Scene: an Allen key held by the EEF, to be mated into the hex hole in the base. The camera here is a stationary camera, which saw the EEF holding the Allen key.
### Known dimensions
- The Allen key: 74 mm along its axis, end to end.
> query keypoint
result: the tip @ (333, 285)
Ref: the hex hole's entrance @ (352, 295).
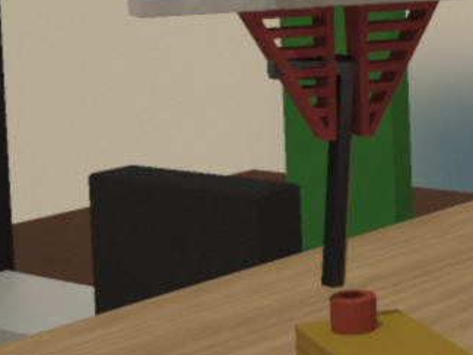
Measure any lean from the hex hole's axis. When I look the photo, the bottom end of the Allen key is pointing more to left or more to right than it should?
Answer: left
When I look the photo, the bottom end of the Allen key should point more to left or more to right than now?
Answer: right
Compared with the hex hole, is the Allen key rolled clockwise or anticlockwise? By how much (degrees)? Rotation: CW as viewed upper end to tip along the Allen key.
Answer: 0 degrees
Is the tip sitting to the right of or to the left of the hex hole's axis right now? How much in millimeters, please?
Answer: left, 6.1 mm
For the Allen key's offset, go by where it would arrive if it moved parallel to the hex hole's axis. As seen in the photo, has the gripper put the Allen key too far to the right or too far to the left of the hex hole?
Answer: It has put it too far to the left.
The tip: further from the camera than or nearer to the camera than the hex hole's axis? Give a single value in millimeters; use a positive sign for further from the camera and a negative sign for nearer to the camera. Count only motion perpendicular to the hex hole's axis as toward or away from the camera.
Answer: -0.9
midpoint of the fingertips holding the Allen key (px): (343, 136)
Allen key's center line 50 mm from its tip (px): (341, 129)
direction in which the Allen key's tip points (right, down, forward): [-0.06, 1.00, 0.04]
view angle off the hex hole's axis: 75 degrees
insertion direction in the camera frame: [0.03, 1.00, 0.07]
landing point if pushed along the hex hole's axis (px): (333, 297)
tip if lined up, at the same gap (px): (352, 283)
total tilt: 5 degrees
